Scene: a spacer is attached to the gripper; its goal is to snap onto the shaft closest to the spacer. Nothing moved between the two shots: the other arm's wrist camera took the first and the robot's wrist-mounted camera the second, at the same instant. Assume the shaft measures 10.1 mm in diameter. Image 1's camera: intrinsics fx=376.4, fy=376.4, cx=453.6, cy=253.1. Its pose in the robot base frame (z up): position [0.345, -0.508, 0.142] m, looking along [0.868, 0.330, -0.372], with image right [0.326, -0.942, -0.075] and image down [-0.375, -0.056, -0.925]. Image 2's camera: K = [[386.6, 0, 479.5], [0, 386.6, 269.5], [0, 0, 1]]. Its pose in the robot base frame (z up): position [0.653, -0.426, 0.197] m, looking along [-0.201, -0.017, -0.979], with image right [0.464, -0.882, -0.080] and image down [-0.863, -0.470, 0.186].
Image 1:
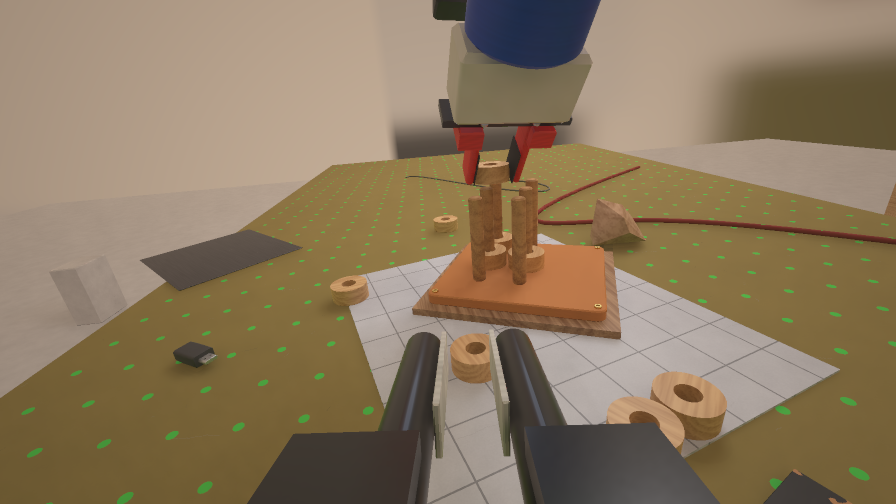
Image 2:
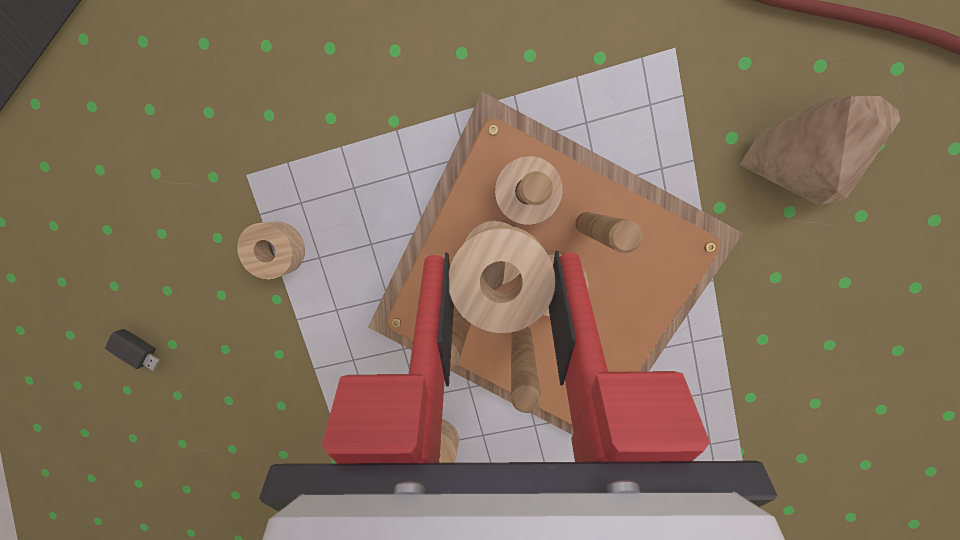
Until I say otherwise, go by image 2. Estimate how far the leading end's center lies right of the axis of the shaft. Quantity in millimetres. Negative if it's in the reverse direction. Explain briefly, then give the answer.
Leading end at (502, 273), shaft at (487, 277)
Gap along the axis ≈ 4.3 mm
Pushed straight on, it lands at (502, 270)
Its miss has a component of 14.7 px right
Scale that way ≈ 3.18 px/mm
Offset = 14.7 / 3.18 = 4.6 mm
So: 4.6

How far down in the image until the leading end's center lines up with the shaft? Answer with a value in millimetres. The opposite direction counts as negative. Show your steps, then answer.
Leading end at (502, 273), shaft at (487, 277)
Gap along the axis ≈ 4.3 mm
Pushed straight on, it lands at (502, 270)
Its miss has a component of 7.1 px up in the image
Scale that way ≈ 3.12 px/mm
Offset = 7.1 / 3.12 = 2.3 mm
So: 2.3
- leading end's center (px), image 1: (490, 180)
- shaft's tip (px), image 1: (486, 187)
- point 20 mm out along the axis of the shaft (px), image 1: (484, 161)
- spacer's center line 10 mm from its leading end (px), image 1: (490, 168)
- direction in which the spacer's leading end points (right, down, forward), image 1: [0.08, 0.93, 0.37]
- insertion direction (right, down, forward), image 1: [0.08, 0.93, 0.37]
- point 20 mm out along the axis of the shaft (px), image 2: (483, 292)
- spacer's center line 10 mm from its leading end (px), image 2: (501, 280)
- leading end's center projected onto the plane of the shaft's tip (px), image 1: (491, 186)
